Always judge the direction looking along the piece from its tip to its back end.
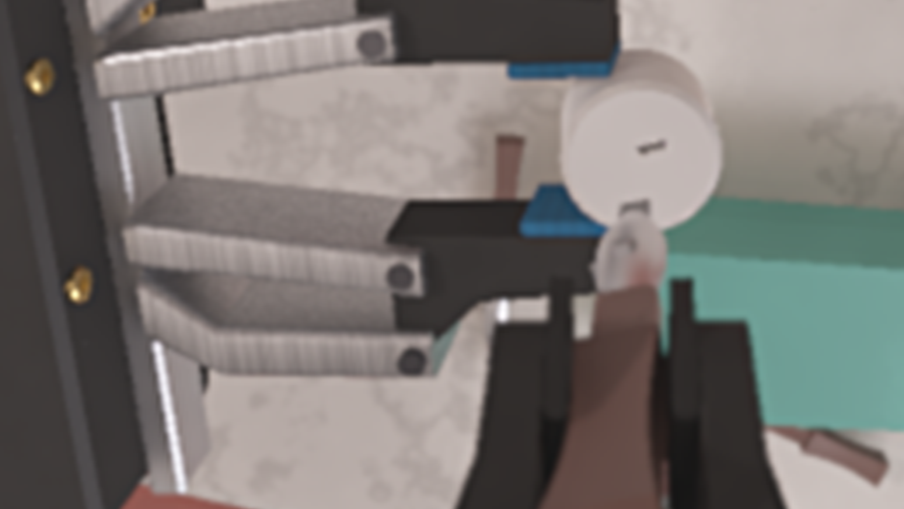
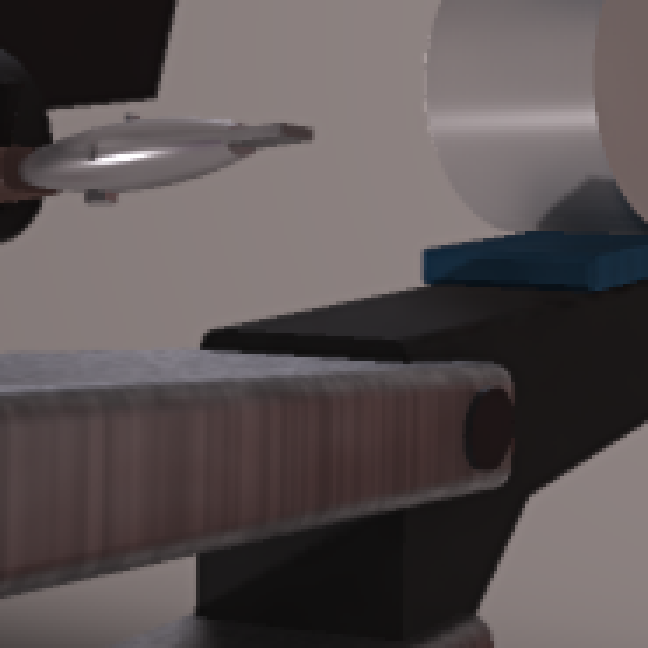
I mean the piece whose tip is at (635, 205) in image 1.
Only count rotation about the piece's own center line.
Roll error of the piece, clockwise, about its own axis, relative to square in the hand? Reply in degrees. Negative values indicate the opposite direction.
13
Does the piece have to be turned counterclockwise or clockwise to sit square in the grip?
counterclockwise
